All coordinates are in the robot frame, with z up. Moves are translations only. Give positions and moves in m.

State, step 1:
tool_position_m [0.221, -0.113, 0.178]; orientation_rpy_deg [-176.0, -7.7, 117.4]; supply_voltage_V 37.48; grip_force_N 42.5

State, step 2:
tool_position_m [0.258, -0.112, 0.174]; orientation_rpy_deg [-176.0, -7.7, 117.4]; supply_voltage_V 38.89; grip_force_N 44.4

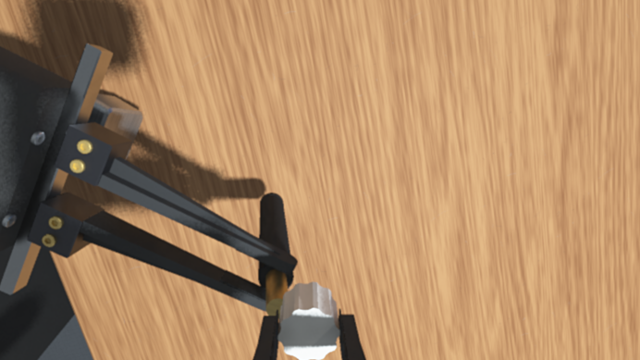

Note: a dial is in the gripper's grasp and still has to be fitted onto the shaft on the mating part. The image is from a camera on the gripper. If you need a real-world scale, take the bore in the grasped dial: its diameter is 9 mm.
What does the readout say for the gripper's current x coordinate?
0.258 m
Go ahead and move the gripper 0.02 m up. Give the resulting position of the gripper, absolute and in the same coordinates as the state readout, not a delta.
[0.258, -0.112, 0.194]
